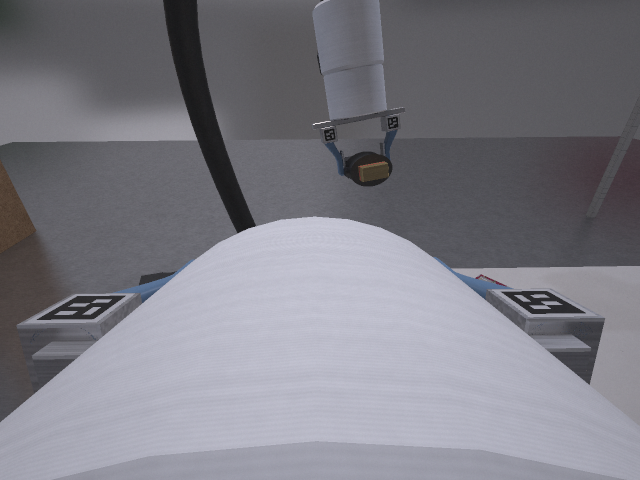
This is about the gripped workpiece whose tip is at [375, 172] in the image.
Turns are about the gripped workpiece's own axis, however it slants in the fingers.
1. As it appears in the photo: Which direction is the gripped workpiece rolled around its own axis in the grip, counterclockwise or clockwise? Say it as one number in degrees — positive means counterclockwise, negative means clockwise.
-1
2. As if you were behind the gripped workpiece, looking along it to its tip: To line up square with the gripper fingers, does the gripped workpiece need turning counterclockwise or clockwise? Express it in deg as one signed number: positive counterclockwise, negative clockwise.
-1
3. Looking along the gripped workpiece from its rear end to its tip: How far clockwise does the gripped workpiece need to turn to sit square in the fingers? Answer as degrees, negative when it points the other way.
1
